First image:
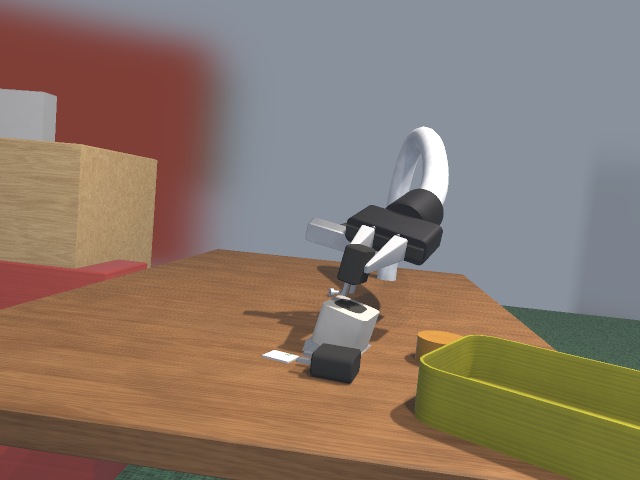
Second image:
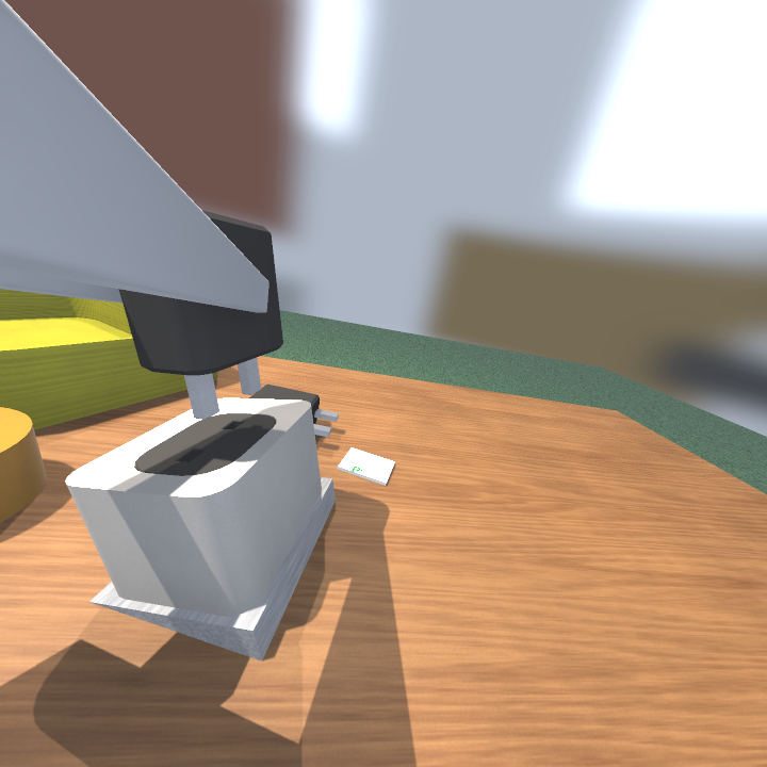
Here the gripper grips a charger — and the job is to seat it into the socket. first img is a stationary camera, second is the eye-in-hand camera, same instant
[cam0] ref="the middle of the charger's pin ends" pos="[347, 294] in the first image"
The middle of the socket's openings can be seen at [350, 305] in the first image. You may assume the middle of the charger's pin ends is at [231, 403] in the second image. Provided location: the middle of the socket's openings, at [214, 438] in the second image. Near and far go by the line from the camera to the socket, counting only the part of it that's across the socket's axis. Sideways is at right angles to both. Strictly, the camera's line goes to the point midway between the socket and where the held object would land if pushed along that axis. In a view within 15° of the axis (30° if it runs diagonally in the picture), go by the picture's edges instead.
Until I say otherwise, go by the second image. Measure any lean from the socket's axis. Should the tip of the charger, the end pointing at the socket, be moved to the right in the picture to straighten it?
Yes
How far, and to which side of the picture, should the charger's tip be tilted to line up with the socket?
2° to the right
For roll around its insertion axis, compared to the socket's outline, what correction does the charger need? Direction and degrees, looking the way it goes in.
Counterclockwise 5°
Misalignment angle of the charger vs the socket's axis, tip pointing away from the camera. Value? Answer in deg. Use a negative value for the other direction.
1
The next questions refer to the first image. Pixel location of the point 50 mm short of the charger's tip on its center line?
[359, 253]
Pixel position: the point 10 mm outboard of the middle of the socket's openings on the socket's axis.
[353, 297]
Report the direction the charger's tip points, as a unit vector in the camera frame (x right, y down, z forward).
[-0.27, 0.95, 0.14]
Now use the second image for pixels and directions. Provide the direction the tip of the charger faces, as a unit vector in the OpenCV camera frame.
[0.00, 0.94, 0.34]
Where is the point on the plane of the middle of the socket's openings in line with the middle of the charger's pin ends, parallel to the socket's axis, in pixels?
[238, 433]
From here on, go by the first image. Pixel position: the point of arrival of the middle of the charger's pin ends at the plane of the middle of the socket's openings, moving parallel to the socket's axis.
[344, 304]
